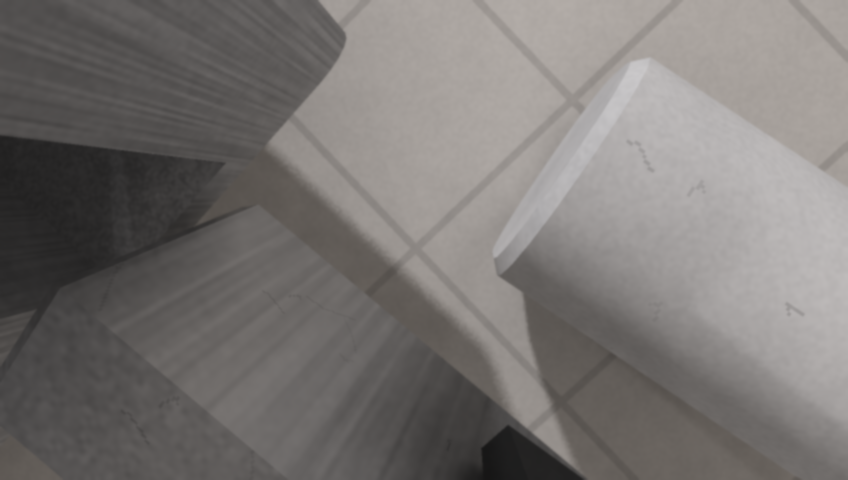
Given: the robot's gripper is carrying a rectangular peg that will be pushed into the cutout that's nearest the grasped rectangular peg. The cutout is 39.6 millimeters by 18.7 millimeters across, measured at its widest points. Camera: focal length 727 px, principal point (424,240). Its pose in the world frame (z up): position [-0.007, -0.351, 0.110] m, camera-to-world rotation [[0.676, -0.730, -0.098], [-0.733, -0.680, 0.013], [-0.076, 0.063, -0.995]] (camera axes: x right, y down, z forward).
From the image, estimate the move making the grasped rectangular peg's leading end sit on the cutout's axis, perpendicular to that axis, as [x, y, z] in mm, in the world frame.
[4.1, 0.0, 13.3]
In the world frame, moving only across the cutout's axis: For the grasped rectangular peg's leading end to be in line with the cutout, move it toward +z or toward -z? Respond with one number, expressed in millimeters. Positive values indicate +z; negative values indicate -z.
13.3
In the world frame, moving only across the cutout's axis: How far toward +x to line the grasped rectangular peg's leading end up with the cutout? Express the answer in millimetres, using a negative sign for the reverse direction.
4.1
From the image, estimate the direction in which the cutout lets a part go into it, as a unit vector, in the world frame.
[0.00, 1.00, 0.00]
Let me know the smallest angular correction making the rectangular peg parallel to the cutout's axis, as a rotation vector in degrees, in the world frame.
[0, 0, -3]
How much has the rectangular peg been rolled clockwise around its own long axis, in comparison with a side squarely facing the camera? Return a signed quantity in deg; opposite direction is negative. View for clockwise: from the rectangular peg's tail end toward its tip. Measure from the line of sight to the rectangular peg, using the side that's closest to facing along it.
-34
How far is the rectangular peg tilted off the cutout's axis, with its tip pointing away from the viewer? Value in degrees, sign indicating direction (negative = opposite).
1
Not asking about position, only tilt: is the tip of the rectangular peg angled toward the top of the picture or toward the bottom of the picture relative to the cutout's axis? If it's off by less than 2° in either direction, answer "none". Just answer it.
down
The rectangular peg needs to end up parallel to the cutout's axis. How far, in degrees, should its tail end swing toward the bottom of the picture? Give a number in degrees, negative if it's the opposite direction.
3
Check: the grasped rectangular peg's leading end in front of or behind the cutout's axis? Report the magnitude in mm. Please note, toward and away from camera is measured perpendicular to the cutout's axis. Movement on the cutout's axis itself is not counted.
13.8 mm behind
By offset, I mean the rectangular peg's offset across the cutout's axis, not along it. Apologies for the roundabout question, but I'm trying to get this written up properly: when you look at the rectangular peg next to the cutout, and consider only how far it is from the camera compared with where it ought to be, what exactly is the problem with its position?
It's too far from the camera
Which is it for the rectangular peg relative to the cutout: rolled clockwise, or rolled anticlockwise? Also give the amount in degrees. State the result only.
12° anticlockwise
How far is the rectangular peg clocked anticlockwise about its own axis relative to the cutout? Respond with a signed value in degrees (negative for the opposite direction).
12
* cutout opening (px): (67,237)
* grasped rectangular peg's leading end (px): (138,279)
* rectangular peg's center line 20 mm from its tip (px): (291,407)
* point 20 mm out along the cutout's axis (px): (246,405)
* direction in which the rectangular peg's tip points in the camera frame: [-0.77, -0.64, 0.02]
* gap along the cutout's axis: 3.0 mm
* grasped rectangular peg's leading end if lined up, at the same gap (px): (94,262)
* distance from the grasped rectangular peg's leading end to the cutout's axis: 13.9 mm
